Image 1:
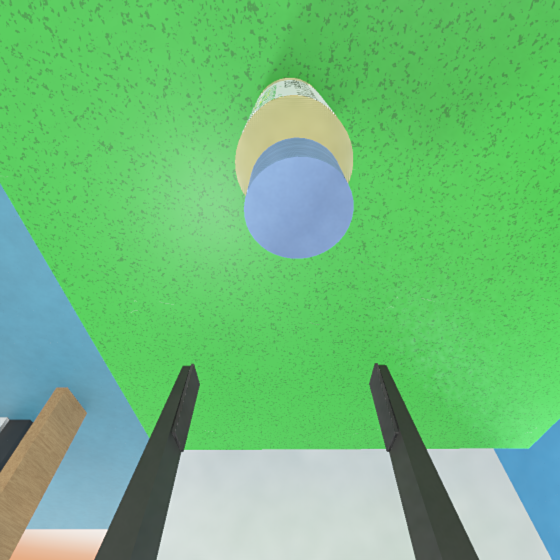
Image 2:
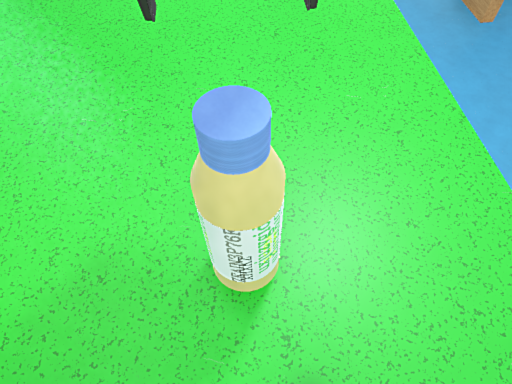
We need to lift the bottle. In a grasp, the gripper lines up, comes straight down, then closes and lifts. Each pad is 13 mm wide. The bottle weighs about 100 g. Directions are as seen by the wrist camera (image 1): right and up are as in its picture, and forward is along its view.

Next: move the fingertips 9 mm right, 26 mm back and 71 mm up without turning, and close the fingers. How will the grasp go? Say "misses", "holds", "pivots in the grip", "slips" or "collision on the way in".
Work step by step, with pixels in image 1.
Open fingertips: (202, 167) and (424, 164)
Their height above the table: 100 mm
Way in: clear.
The fingers overlap it by 23 mm from their tips.
Width at the pads: 30 mm
Once gripped, the pads press on it about 10° from head-on.
Weight: about 100 g
Center of mass: (291, 144), 5 mm horizontally from the middle of where it's gripped
The pads can hold that.
Answer: holds
